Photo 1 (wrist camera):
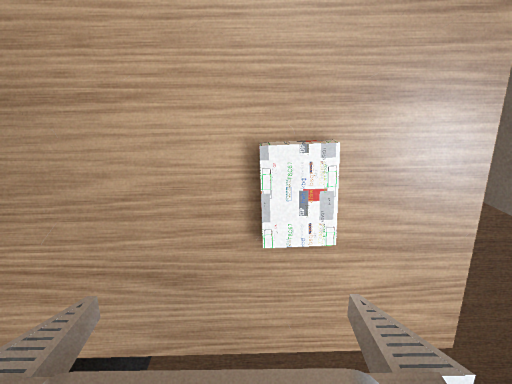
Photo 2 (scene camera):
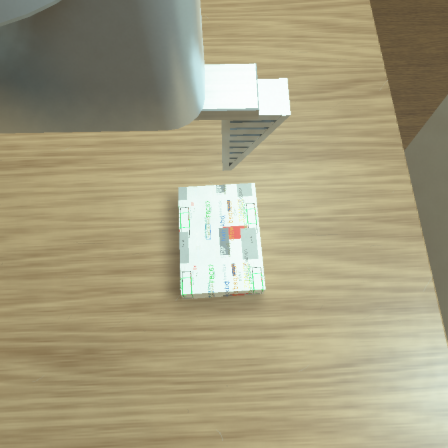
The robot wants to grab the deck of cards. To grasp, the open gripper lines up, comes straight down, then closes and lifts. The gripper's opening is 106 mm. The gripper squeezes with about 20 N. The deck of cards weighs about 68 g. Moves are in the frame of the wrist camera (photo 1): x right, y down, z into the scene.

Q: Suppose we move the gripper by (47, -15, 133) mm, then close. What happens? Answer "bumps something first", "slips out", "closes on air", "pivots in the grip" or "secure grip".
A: secure grip

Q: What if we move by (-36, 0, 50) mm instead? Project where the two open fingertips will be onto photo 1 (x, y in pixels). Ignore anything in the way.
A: (77, 276) and (261, 275)

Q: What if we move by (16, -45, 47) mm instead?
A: (166, 197) and (352, 197)
